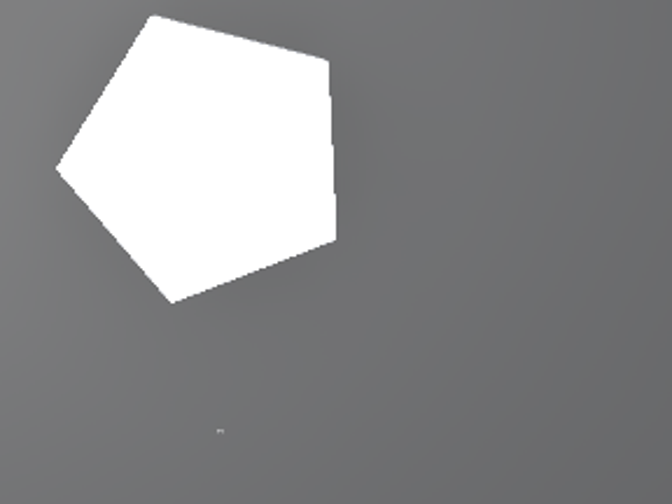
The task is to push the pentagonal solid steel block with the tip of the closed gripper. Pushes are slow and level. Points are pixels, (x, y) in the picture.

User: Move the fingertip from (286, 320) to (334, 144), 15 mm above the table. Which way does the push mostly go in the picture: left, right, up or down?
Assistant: up

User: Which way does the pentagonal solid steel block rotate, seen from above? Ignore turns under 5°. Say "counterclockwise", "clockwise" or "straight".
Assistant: counterclockwise
